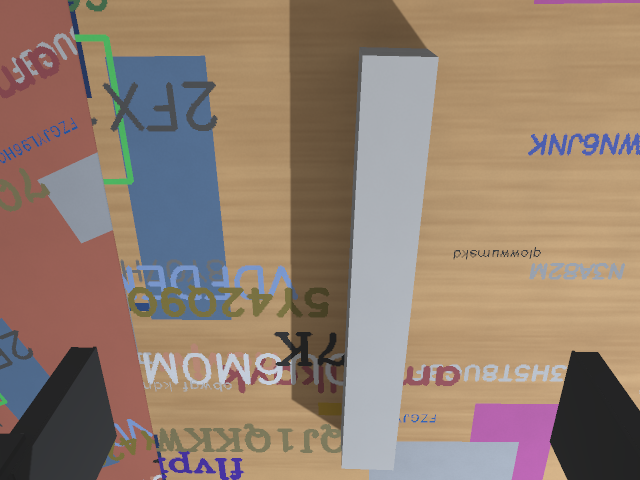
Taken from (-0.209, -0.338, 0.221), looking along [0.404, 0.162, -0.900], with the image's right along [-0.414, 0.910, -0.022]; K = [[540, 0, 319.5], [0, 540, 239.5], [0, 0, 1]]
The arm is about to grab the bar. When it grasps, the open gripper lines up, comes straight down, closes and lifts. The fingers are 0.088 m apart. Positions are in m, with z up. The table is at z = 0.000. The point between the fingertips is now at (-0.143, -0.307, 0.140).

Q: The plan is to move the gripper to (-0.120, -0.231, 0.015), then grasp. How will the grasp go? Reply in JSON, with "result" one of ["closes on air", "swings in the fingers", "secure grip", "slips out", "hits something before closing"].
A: {"result": "hits something before closing"}

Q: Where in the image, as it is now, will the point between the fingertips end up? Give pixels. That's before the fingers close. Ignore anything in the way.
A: (467, 293)

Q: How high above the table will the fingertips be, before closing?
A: 0.015 m

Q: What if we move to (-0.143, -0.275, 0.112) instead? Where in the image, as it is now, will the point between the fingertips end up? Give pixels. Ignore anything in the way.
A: (449, 360)

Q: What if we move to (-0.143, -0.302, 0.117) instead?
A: (350, 336)

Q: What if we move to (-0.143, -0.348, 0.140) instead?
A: (131, 321)
